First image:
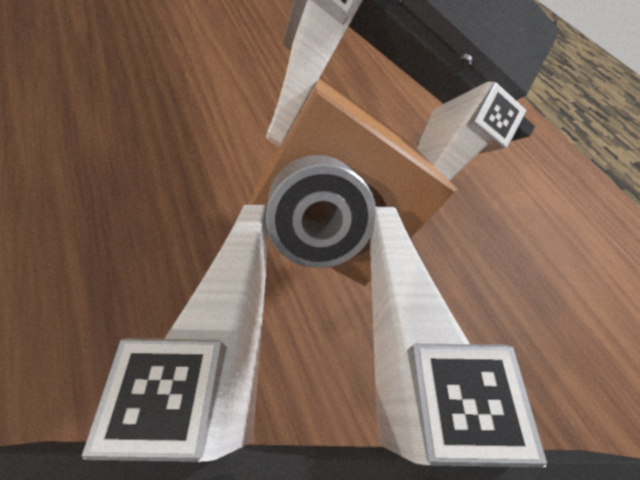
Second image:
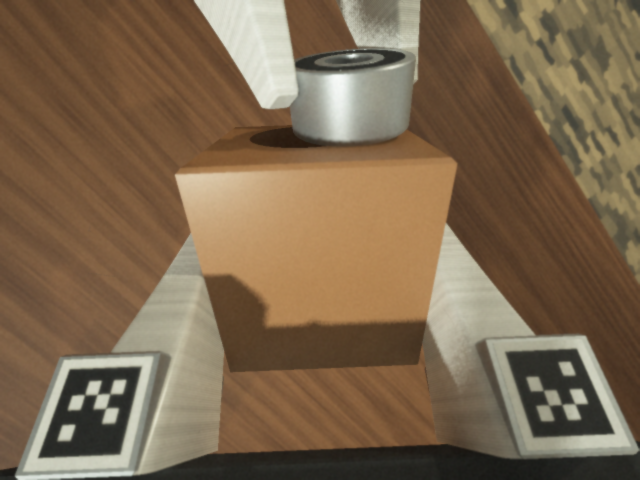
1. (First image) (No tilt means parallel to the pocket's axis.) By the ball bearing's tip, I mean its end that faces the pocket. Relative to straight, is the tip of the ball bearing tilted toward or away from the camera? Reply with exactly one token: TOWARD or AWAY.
AWAY
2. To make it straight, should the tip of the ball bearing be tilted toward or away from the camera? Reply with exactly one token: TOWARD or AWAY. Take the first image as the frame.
TOWARD
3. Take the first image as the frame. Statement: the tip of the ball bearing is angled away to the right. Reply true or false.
false
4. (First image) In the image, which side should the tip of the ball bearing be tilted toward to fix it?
Right
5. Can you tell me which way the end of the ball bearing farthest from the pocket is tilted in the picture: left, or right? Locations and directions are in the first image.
Right
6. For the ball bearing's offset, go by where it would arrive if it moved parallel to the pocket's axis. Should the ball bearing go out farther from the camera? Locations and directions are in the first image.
Yes
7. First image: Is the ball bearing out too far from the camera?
No
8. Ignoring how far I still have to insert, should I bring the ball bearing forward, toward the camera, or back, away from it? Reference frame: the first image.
I should bring it back.
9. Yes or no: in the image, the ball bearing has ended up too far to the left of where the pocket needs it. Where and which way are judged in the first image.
Yes
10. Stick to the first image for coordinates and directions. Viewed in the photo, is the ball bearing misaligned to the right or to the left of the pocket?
Left
